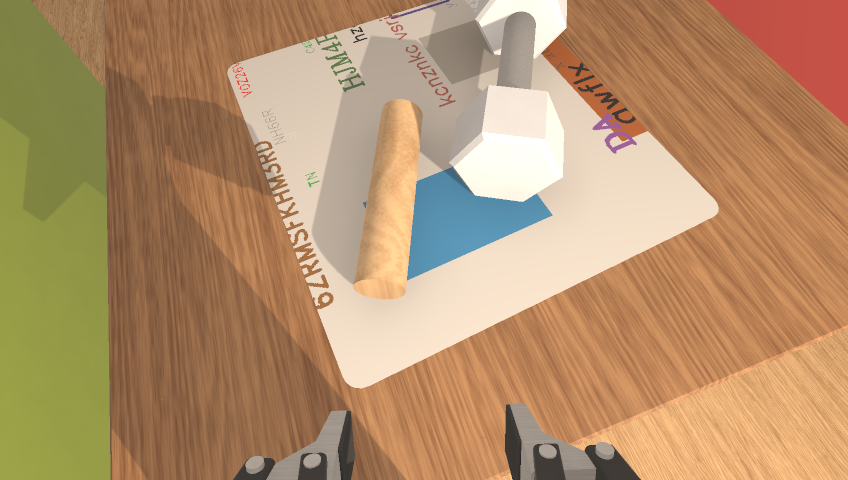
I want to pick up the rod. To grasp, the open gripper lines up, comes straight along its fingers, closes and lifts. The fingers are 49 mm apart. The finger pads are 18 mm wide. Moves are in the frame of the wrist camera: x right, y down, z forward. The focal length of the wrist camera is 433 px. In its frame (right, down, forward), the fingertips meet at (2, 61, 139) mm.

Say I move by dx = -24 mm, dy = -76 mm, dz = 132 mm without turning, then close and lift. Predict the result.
It's held firmly, and lifts cleanly.

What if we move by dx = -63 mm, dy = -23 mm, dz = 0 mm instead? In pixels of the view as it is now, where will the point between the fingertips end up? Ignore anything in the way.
(234, 359)

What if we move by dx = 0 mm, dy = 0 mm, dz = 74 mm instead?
(427, 364)

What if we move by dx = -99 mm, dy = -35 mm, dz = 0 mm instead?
(121, 323)

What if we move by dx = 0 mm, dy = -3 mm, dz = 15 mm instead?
(428, 402)
